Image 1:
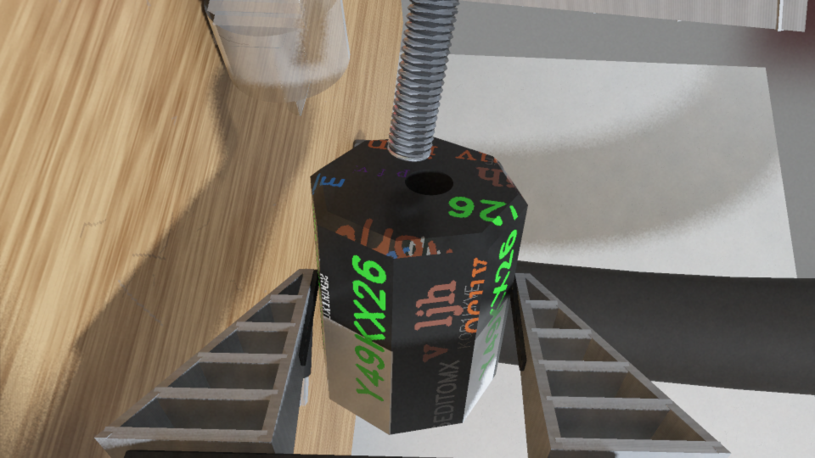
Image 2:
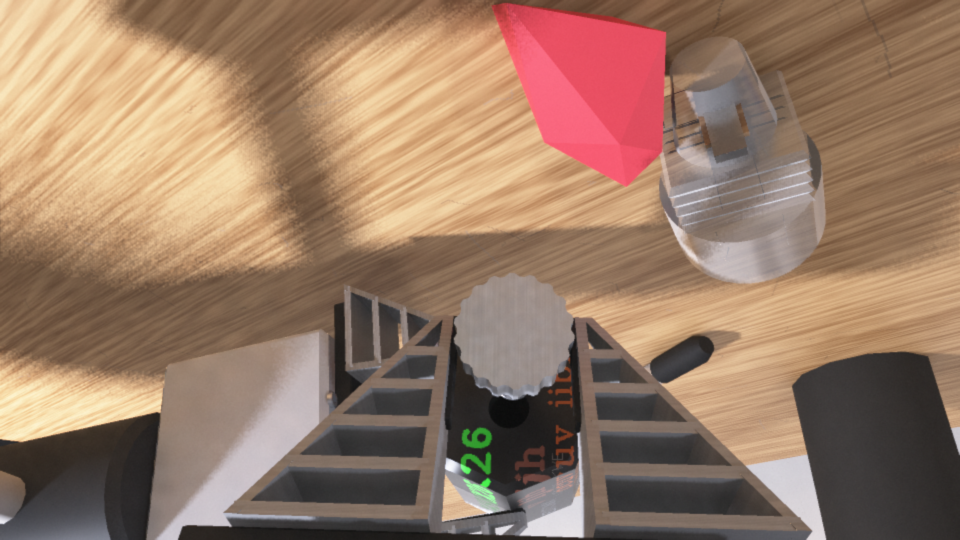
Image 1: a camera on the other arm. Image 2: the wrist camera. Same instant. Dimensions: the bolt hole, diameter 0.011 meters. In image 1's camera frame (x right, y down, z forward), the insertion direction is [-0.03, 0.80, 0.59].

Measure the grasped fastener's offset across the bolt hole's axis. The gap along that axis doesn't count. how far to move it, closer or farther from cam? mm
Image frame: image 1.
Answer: closer, 2.2 mm

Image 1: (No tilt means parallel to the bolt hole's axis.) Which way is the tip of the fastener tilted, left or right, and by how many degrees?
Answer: Left, 7 degrees

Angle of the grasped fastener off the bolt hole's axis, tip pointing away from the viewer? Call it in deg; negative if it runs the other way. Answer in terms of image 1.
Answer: -3
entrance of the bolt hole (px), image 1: (429, 182)
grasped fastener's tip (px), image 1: (408, 151)
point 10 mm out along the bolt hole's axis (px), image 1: (431, 142)
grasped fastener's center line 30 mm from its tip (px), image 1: (431, 13)
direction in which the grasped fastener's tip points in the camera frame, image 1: [-0.15, 0.82, 0.55]
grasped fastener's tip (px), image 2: (513, 381)
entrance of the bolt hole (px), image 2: (508, 408)
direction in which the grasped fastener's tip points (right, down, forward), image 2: [0.04, 0.37, 0.93]
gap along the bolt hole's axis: 6.3 mm
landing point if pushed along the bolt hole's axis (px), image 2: (514, 389)
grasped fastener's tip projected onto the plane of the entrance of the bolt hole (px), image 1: (407, 175)

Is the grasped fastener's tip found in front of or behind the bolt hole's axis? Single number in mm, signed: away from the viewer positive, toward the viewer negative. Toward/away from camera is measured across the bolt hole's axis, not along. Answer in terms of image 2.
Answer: 4.8

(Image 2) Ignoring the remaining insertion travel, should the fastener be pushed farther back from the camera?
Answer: No.
